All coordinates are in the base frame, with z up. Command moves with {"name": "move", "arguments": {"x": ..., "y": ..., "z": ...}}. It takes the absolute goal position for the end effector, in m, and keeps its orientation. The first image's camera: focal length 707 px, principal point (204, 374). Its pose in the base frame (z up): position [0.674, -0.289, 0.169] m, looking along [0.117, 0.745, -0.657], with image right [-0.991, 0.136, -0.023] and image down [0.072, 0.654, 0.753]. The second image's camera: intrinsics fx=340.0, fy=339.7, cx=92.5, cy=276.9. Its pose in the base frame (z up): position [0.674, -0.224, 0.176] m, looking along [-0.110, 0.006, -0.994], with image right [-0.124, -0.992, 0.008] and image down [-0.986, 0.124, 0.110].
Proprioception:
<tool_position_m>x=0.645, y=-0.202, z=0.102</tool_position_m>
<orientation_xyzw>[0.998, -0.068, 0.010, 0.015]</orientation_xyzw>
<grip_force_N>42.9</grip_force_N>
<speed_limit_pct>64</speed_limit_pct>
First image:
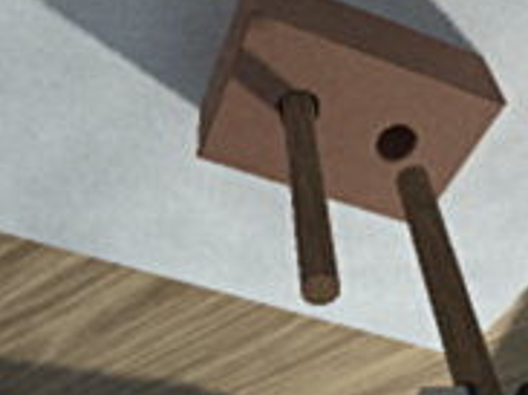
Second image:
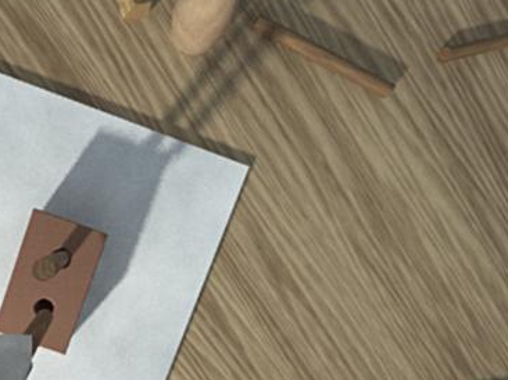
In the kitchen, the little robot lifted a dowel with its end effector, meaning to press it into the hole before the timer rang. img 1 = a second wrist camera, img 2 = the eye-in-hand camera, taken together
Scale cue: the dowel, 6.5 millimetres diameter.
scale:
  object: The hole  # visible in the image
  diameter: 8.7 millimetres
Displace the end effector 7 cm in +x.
{"name": "move", "arguments": {"x": 0.715, "y": -0.202, "z": 0.102}}
